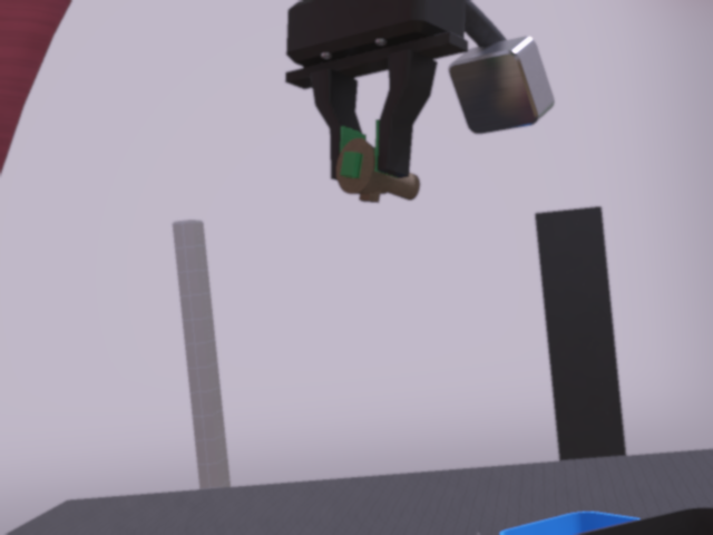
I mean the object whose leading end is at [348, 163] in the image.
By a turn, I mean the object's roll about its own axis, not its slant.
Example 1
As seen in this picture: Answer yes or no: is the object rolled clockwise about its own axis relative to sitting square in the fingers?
Yes
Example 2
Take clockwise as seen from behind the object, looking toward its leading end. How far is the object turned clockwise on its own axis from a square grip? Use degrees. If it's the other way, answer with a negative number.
-10
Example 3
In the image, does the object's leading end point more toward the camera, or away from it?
Toward
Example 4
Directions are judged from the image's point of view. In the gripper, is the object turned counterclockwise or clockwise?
Clockwise
